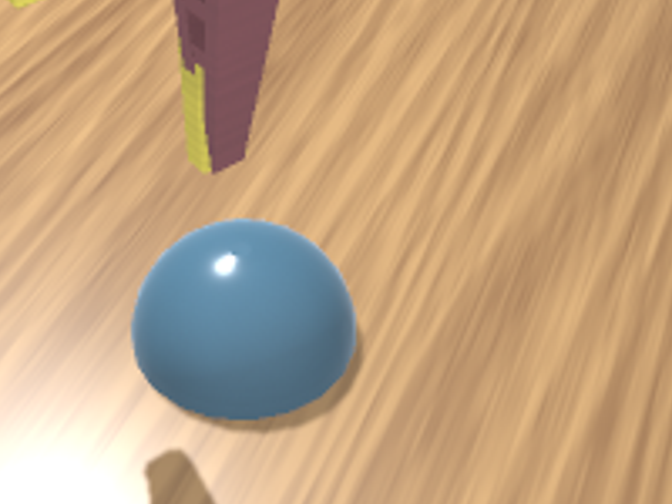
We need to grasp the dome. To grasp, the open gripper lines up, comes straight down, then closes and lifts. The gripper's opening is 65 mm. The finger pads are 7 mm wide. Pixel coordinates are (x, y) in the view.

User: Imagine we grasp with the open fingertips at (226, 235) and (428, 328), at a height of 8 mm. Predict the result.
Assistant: A finger hits the dome on the way in.
